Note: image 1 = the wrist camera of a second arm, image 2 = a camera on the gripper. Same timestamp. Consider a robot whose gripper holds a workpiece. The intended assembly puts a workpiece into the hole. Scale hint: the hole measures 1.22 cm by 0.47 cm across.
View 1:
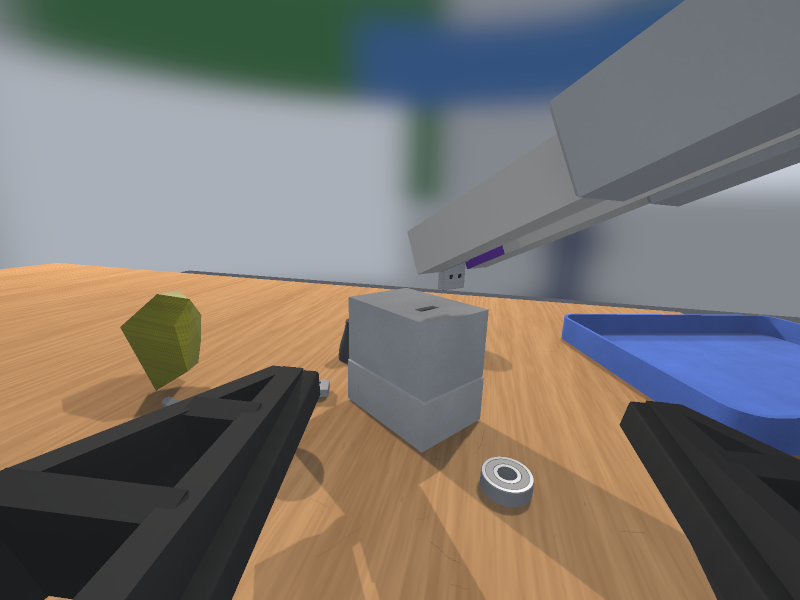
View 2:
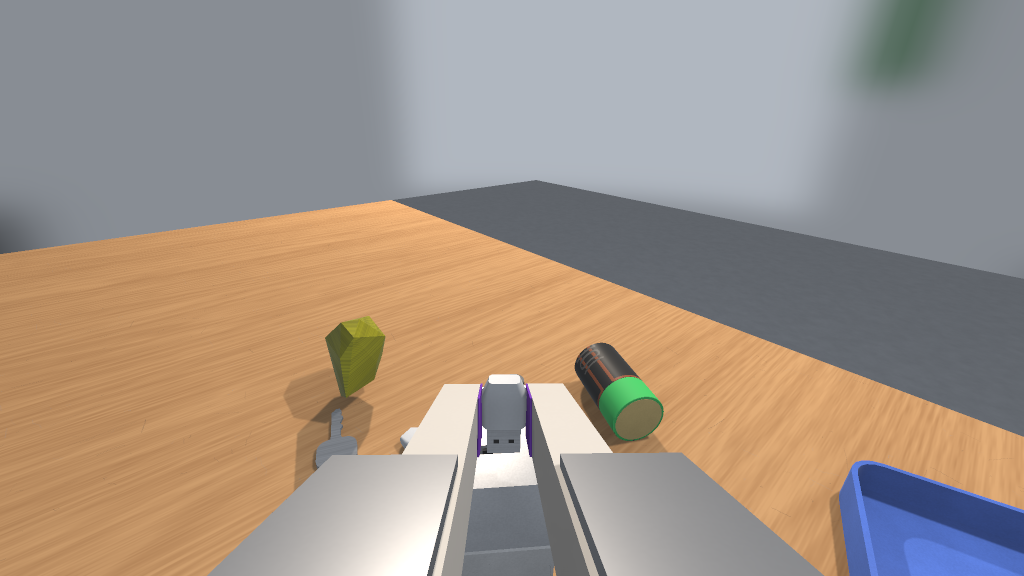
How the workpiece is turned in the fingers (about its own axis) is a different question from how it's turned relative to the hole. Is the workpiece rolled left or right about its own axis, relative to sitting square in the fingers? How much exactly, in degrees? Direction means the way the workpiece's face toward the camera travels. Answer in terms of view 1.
0.0 degrees

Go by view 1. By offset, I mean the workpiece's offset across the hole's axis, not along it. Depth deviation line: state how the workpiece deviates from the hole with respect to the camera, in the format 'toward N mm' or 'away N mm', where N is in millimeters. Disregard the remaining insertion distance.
toward 5.8 mm

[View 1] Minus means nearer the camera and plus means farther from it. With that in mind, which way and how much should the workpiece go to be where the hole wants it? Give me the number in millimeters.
+5.8 mm

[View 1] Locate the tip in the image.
(450, 288)

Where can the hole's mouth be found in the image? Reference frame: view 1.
(427, 308)

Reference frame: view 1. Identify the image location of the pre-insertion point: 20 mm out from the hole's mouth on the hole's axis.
(429, 266)

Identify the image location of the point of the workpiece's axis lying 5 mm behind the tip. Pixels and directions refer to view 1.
(451, 277)

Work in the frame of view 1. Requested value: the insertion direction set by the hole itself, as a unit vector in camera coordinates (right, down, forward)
[-0.03, 0.97, 0.24]

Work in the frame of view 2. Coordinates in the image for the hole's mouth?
(494, 449)

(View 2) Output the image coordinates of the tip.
(503, 448)

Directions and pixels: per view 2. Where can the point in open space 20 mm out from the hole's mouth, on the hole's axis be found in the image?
(494, 409)

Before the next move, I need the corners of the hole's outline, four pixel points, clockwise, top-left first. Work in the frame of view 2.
(479, 445), (509, 443), (510, 452), (479, 454)

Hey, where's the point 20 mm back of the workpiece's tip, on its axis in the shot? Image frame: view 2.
(504, 404)

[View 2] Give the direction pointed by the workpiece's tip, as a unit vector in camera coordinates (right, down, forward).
[-0.02, 0.91, 0.41]

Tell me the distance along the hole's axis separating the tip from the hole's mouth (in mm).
11.6 mm

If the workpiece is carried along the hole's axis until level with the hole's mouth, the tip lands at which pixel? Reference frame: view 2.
(503, 471)

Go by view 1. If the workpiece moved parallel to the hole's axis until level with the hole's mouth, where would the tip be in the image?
(449, 313)

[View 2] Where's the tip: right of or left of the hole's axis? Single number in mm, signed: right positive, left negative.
3.4

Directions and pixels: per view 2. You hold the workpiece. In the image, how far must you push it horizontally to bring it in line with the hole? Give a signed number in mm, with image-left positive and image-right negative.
+3.4 mm
